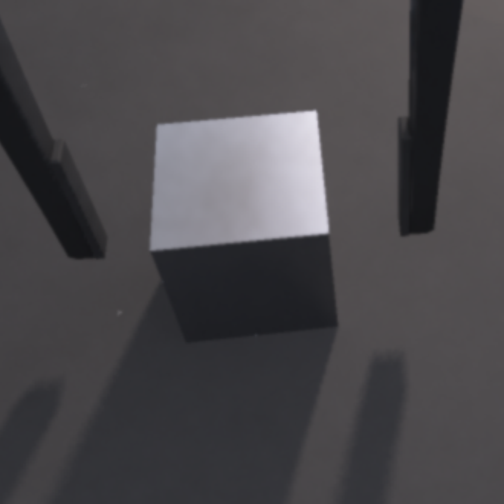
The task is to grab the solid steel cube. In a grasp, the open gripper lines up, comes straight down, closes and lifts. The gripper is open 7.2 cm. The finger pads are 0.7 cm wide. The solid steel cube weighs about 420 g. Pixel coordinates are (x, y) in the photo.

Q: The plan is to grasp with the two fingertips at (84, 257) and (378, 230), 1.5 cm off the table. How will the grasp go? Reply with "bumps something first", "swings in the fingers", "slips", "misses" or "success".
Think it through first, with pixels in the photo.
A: Way in: clear.
The fingers overlap it by 2.3 cm from their tips.
Width at the pads: 3.7 cm
Once gripped, the pads press on it head-on.
Weight: about 420 g
Center of mass: (250, 228), 0.1 cm horizontally from the middle of where it's gripped
The pads can hold that.
Answer: success
